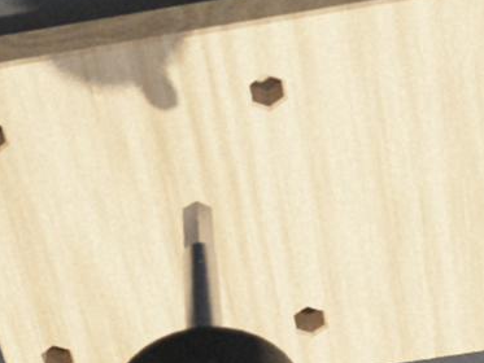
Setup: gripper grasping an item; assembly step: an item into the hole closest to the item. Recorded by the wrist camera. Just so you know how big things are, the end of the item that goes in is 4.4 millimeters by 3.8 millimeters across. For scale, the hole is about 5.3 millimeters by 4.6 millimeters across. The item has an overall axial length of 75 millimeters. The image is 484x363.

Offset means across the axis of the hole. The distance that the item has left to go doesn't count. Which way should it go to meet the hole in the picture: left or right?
Right

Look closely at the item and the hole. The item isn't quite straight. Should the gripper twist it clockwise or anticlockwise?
anticlockwise

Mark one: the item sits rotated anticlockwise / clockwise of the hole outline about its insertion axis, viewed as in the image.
clockwise

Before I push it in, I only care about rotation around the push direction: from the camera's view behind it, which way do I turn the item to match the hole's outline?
Counterclockwise

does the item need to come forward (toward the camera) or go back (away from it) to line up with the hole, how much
forward, 6.6 mm

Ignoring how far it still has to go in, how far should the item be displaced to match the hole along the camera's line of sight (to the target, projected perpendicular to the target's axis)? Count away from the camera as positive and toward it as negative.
-6.6 mm

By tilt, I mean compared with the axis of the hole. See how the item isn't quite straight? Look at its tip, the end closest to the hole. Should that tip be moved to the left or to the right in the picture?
Right

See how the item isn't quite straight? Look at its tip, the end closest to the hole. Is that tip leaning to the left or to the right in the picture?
Left
